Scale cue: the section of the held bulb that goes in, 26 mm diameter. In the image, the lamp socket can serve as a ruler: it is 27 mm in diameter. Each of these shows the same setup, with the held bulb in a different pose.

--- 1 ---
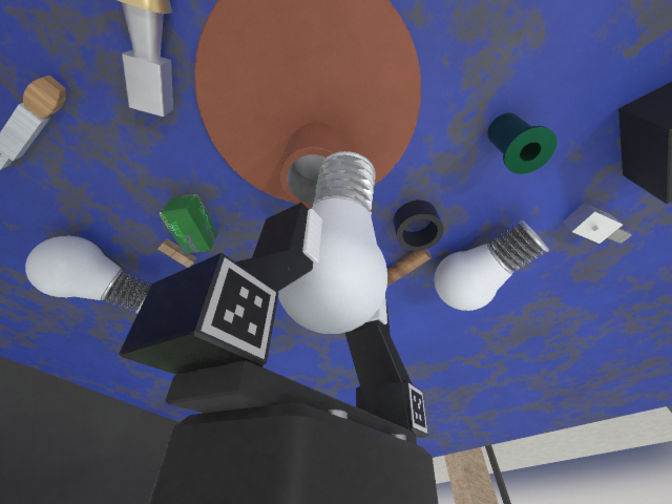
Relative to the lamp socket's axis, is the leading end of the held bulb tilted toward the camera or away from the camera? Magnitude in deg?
toward, 23°
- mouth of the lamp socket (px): (314, 180)
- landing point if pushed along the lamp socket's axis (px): (347, 164)

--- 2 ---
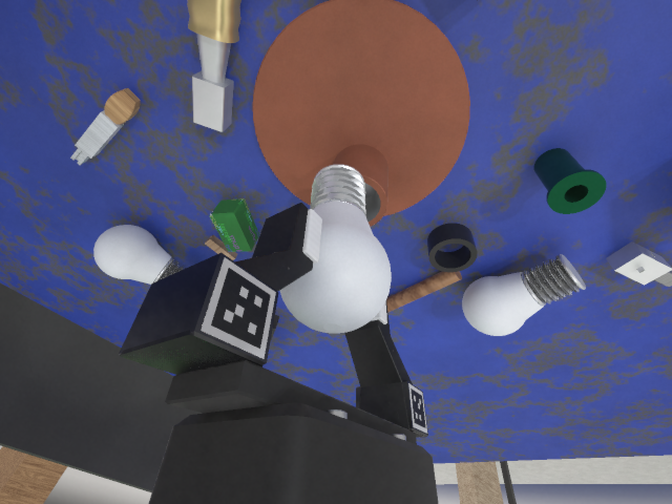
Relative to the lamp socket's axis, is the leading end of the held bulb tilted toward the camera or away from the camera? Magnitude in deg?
toward, 8°
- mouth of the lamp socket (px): (354, 203)
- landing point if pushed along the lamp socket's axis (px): (339, 181)

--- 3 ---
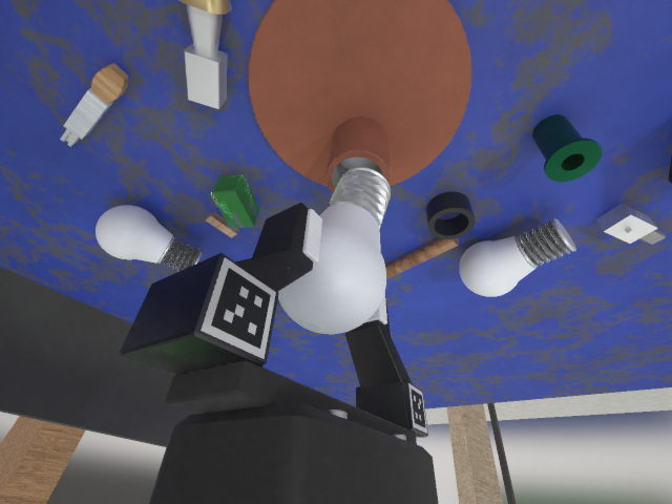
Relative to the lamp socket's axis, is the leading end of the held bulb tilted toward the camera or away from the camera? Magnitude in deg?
toward, 3°
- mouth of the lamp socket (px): (357, 179)
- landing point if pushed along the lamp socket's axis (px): (366, 170)

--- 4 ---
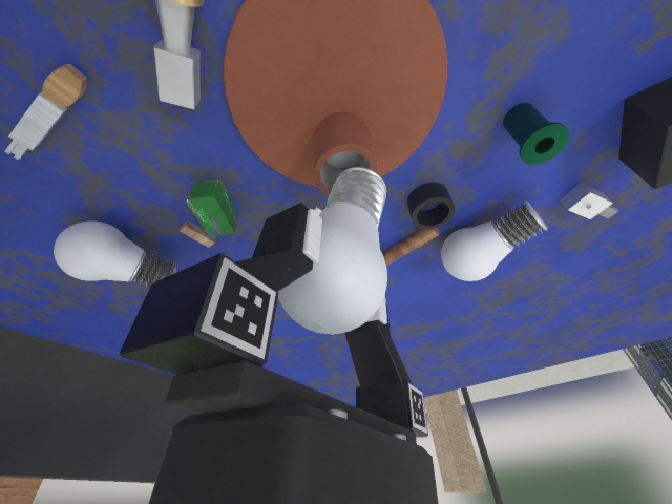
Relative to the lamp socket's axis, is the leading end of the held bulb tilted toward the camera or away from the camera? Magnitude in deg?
0°
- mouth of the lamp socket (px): (346, 174)
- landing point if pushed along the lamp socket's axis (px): (358, 169)

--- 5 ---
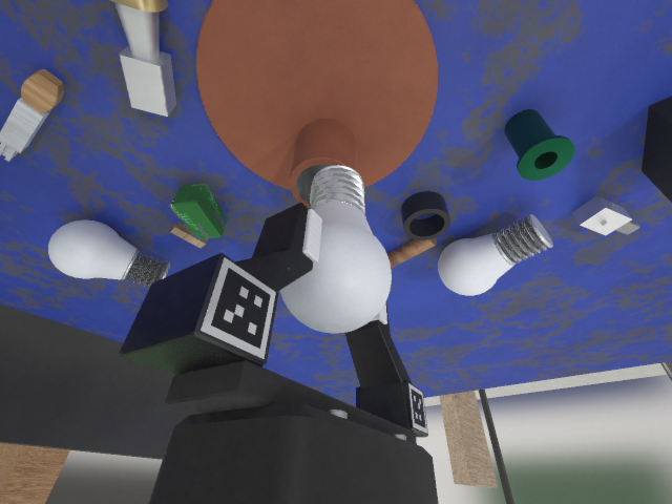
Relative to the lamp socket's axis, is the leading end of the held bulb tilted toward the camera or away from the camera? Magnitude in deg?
0°
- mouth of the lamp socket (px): (323, 187)
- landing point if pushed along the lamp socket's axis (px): (337, 185)

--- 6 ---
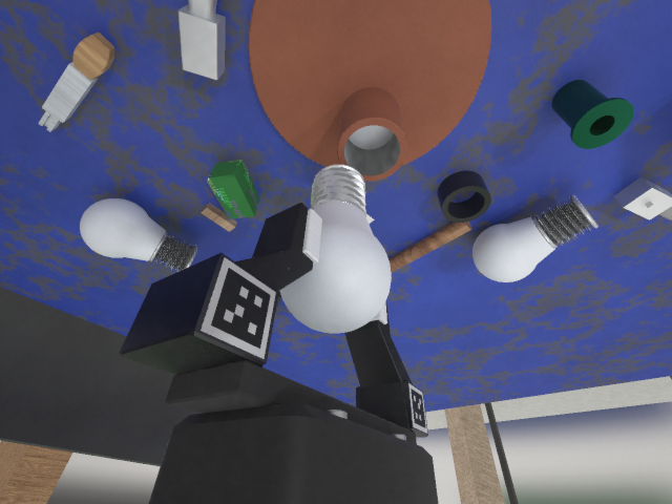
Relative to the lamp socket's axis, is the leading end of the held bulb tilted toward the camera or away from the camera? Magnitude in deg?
toward, 4°
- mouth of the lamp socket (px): (371, 152)
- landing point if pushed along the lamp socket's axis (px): (339, 171)
